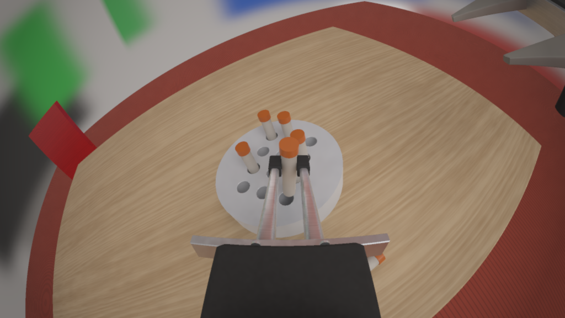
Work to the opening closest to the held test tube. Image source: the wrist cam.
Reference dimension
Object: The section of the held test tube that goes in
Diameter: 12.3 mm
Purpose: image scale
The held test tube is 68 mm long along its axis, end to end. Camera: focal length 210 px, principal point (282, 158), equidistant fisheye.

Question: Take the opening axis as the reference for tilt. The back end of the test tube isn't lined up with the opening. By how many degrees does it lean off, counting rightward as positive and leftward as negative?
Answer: +11°
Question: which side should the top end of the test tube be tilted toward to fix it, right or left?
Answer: left
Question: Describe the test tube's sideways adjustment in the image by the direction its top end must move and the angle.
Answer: Left, 11°
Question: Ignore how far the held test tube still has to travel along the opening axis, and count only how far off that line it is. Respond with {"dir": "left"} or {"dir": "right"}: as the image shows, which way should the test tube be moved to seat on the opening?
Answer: {"dir": "left"}
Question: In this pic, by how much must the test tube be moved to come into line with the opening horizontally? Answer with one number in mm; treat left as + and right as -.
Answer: +5.6 mm
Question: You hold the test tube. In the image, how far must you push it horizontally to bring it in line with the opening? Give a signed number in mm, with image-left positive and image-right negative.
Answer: +5.6 mm
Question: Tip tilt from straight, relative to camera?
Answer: 5° away from the camera.
